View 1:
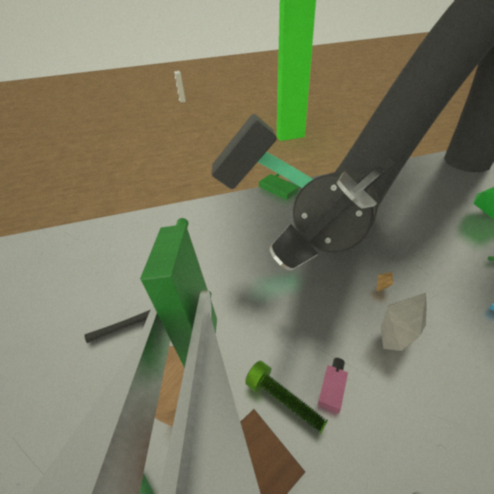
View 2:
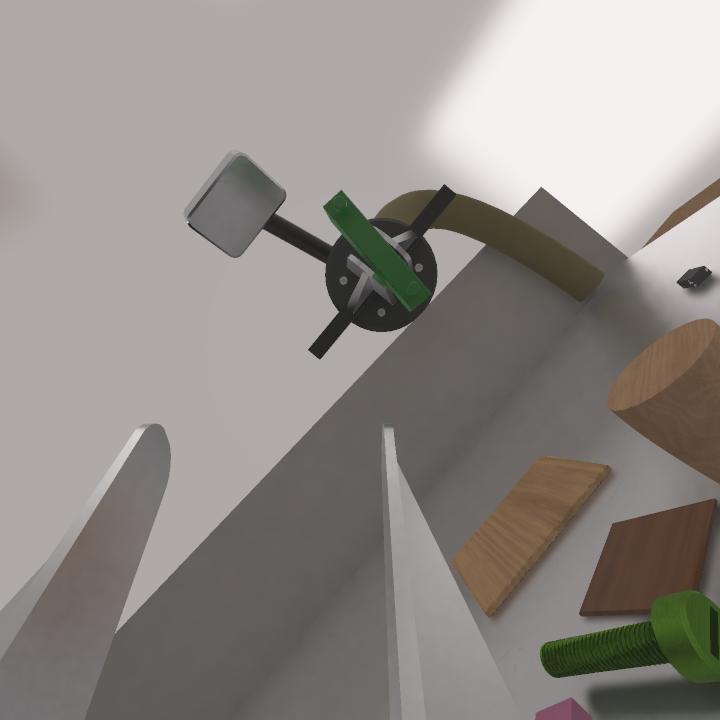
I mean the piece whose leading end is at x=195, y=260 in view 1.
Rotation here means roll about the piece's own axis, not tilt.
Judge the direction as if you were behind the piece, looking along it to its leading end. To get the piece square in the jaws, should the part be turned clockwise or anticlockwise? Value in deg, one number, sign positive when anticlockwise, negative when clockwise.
-9
